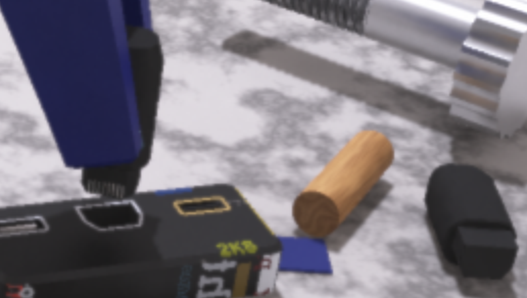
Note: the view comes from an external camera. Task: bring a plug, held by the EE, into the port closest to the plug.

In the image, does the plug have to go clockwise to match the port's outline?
No.
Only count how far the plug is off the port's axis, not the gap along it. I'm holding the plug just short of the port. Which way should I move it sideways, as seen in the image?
Right.
